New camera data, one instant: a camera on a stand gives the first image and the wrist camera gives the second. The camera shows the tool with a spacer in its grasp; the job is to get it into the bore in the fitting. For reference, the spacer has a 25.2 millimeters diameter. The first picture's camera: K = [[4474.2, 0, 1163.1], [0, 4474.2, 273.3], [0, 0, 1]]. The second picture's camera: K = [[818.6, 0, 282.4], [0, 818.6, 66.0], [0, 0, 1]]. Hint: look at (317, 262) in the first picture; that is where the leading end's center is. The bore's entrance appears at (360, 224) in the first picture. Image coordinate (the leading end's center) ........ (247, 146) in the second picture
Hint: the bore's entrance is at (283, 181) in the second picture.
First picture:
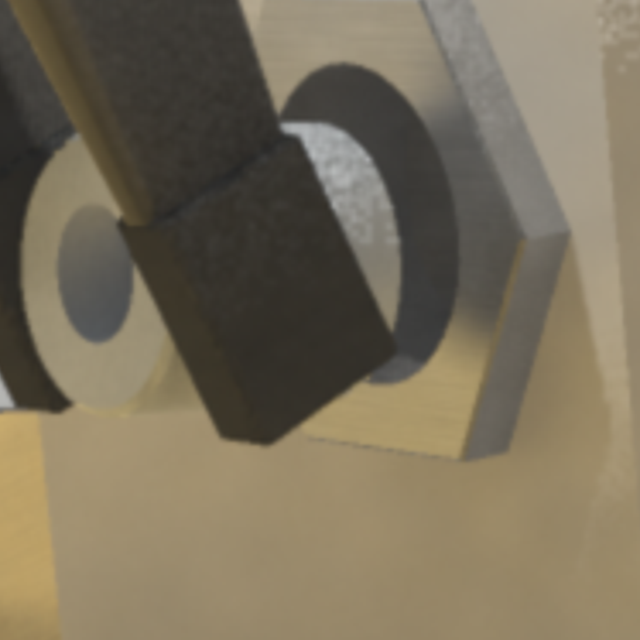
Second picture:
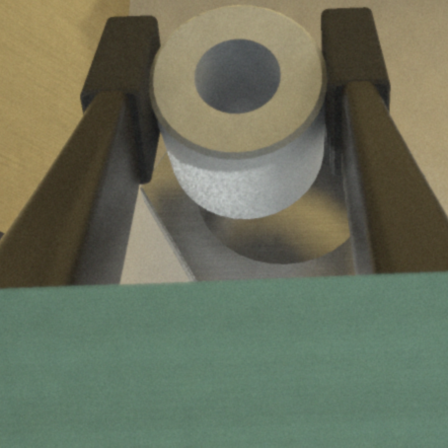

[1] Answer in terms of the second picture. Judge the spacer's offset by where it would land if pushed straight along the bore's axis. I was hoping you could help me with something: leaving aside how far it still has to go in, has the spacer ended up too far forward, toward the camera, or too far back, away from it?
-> back
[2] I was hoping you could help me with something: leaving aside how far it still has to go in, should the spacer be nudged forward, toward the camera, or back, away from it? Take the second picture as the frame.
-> forward
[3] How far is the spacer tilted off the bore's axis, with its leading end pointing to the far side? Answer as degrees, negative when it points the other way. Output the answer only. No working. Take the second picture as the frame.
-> +6
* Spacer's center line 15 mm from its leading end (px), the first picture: (175, 269)
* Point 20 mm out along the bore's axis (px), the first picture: (175, 256)
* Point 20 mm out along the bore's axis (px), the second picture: (280, 116)
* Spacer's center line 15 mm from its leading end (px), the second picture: (241, 102)
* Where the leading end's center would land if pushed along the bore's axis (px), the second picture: (250, 173)
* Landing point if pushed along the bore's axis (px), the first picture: (398, 248)
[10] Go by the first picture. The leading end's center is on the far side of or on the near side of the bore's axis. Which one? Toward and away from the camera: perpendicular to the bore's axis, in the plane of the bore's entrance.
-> Near side
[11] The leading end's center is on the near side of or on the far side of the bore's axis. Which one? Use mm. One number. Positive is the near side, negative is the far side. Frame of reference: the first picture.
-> +5.3
